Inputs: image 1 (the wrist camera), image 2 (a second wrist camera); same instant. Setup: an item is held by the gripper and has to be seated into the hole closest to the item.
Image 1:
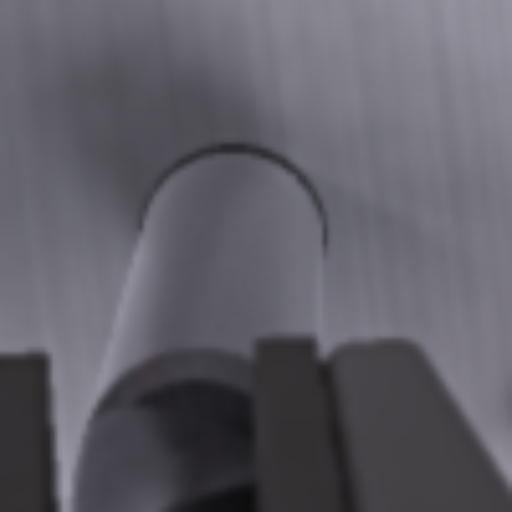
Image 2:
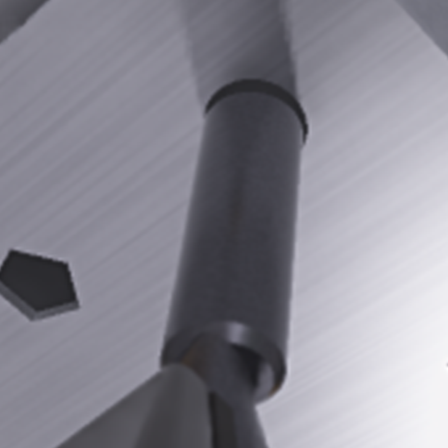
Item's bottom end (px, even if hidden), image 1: (233, 235)
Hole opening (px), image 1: (232, 236)
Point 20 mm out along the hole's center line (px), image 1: (253, 340)
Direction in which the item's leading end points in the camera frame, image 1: [0.01, -0.13, 0.99]
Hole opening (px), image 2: (255, 125)
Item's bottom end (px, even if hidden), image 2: (253, 128)
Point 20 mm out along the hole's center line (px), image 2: (220, 241)
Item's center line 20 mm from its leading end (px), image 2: (236, 256)
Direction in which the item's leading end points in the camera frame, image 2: [0.07, -0.60, 0.80]
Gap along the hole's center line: 1 mm
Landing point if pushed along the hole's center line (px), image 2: (254, 125)
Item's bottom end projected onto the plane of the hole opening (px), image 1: (233, 233)
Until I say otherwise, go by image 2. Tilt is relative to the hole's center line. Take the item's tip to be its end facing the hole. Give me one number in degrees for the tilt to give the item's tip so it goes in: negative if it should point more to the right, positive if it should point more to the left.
-5.5°
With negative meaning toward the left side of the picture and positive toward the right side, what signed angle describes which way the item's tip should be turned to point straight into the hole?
+5.5°
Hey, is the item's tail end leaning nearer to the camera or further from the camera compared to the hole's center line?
Further
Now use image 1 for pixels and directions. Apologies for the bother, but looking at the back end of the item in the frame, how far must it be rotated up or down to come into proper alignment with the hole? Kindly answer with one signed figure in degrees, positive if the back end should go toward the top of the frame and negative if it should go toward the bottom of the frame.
+2.1°
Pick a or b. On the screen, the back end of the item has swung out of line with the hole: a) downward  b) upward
a
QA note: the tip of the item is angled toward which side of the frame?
Right
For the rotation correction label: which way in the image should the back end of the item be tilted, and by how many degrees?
Right, 5.4°
